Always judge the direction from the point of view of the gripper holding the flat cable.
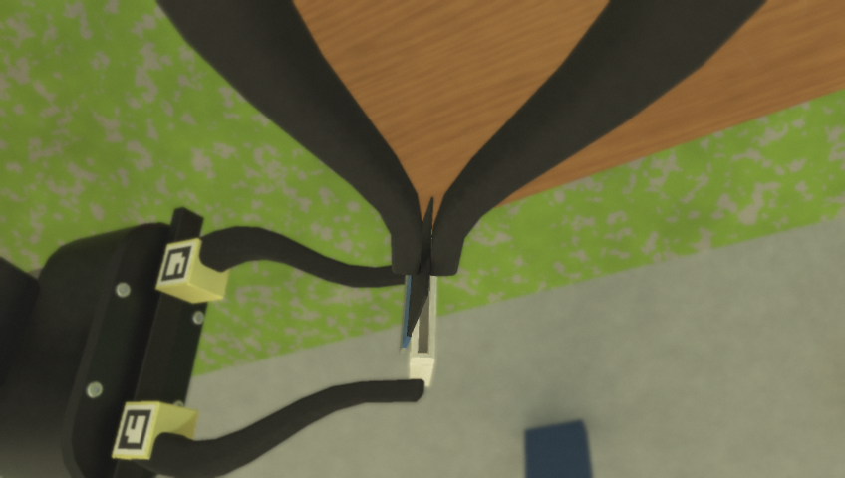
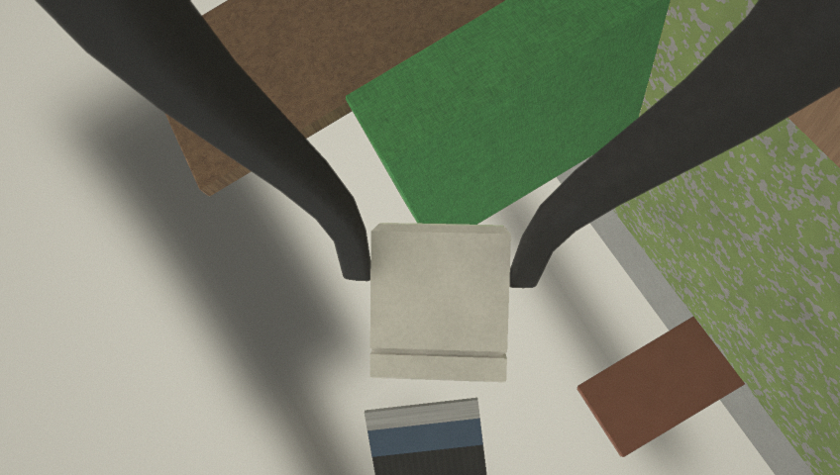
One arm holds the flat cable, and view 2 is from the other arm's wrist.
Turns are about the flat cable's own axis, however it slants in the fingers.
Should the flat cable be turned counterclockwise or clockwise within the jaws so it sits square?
counterclockwise
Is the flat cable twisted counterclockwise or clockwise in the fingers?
clockwise
